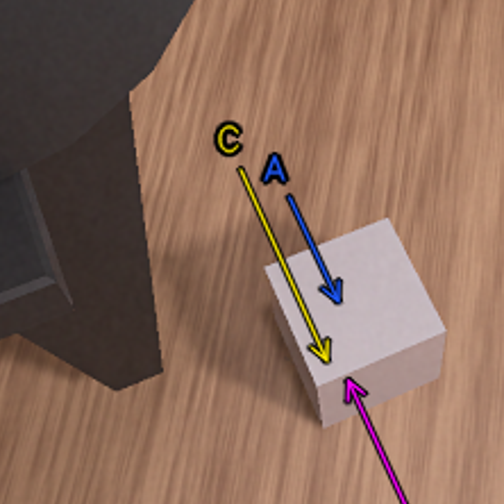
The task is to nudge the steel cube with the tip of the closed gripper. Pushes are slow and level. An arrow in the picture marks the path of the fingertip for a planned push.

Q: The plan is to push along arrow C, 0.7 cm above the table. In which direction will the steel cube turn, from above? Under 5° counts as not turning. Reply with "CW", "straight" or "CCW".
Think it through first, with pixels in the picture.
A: The push goes from [240, 169] to [326, 360].
In the picture, it goes mostly down.
The center of mass is at [355, 324]. Projected to the push's height, it's at [355, 334].
The push's line passes left of the center of mass.
Pushing down, left of the center of mass, turns it counterclockwise.
Answer: CCW
